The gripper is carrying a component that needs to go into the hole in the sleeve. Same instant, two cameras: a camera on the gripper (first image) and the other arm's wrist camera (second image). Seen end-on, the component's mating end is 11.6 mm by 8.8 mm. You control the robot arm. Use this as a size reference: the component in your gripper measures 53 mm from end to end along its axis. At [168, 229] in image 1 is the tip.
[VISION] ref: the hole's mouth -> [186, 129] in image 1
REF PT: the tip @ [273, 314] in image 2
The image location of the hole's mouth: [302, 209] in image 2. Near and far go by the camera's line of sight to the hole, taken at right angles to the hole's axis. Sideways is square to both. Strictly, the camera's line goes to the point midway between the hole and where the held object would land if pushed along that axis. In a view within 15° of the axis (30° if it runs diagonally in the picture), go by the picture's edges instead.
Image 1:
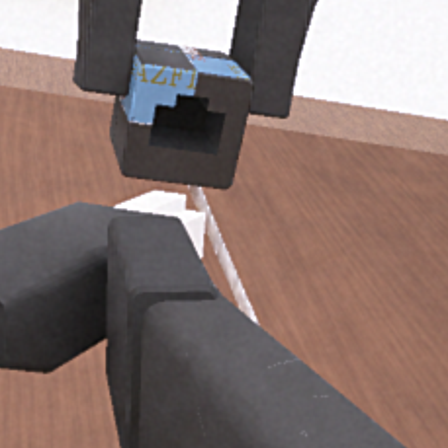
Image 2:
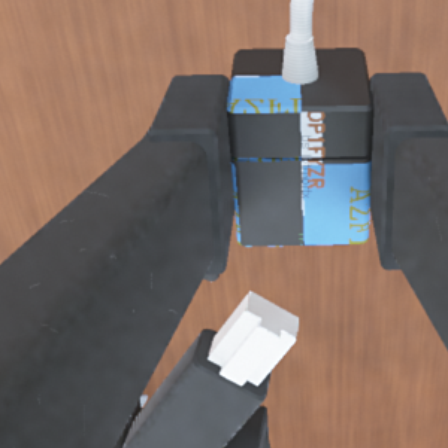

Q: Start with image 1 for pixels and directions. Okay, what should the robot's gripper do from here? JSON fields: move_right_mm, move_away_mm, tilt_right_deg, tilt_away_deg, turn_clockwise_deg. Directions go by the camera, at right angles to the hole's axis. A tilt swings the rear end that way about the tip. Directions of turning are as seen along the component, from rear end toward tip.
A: {"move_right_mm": 9.3, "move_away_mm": -2.7, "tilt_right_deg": 25, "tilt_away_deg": 22, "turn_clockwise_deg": 8}
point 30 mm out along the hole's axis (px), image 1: [217, 183]
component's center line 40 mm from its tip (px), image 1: [26, 295]
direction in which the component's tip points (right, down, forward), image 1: [0.48, -0.30, 0.82]
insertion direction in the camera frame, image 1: [-0.06, -0.47, 0.88]
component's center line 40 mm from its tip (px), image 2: [177, 433]
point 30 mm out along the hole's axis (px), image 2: [305, 337]
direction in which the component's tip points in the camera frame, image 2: [0.56, -0.71, -0.42]
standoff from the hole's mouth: 31 mm
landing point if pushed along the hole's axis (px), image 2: [266, 183]
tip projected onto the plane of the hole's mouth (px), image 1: [144, 167]
